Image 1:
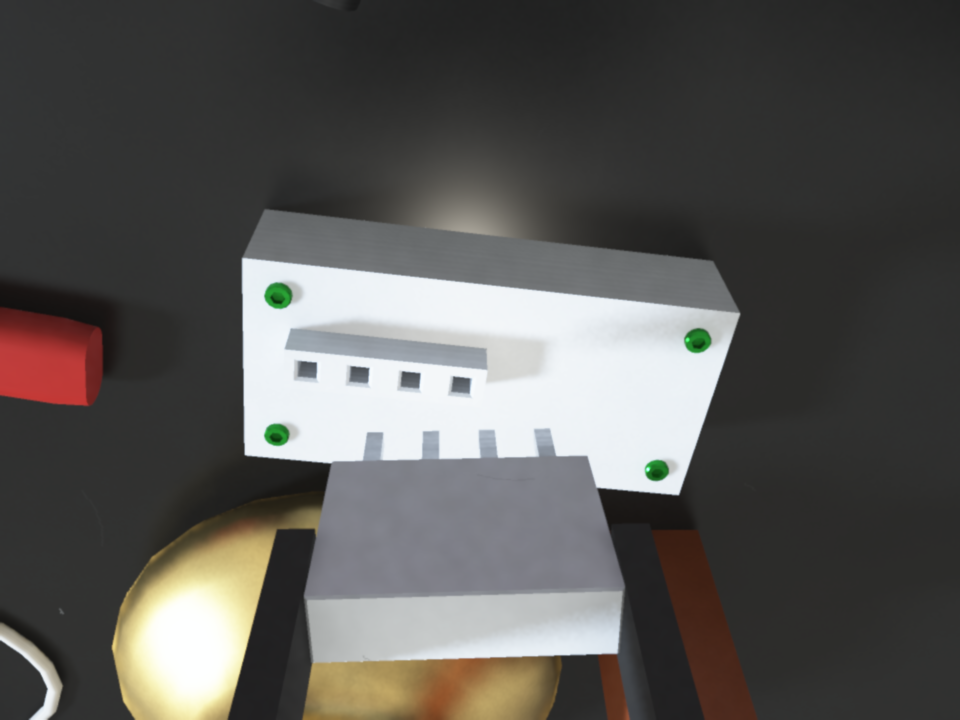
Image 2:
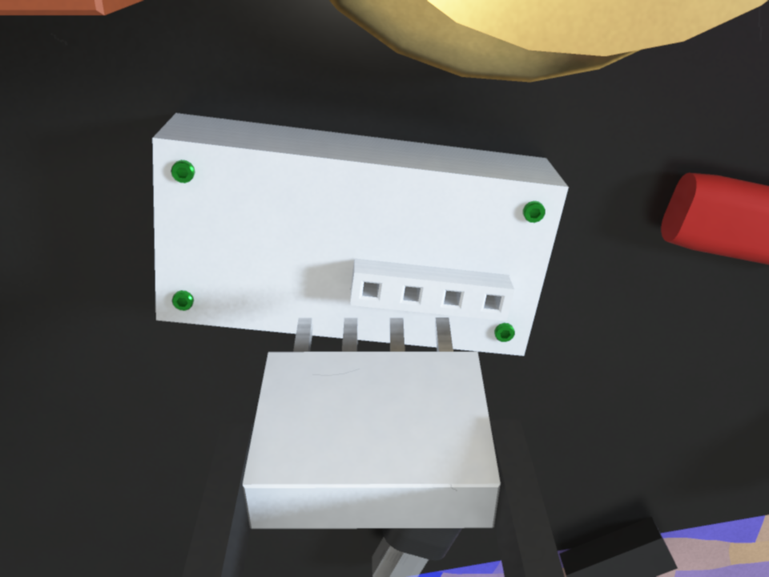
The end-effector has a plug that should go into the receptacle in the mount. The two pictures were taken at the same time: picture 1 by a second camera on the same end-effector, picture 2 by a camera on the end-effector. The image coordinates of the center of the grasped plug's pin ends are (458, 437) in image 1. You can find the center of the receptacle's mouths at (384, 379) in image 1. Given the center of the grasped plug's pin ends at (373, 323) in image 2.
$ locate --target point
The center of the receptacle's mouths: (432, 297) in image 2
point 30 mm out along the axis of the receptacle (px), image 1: (367, 512)
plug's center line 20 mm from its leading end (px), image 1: (462, 518)
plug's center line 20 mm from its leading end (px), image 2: (372, 403)
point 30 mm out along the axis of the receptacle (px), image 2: (449, 388)
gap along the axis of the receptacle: 12 mm
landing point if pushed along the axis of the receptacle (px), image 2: (372, 290)
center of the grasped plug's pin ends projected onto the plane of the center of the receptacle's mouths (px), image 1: (459, 387)
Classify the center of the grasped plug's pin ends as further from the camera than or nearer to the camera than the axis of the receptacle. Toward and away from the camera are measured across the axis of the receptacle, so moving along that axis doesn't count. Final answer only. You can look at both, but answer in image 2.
nearer
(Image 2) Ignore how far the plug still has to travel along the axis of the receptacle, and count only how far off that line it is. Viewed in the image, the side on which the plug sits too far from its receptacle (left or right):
Left
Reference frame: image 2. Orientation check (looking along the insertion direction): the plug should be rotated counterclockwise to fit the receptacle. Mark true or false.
False
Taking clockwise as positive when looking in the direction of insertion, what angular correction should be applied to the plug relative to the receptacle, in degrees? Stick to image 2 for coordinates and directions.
8°
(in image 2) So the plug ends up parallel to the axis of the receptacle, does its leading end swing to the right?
no
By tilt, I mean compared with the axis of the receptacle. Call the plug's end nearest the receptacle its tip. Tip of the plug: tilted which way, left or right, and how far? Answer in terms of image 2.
2° to the right
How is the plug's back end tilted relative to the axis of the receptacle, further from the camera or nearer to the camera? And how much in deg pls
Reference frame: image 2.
8° further
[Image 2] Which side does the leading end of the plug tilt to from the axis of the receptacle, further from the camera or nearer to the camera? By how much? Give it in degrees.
8° nearer
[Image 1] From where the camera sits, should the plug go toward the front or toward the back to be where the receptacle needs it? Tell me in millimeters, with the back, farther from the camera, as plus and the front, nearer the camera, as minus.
-1 mm
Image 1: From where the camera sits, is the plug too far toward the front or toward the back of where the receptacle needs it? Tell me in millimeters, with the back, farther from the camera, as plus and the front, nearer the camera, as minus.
+1 mm
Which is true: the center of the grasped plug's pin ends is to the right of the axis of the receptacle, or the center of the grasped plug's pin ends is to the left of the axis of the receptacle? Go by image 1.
right
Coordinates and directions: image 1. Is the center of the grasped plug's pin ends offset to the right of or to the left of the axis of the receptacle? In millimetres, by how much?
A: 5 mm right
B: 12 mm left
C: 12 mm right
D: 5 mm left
C
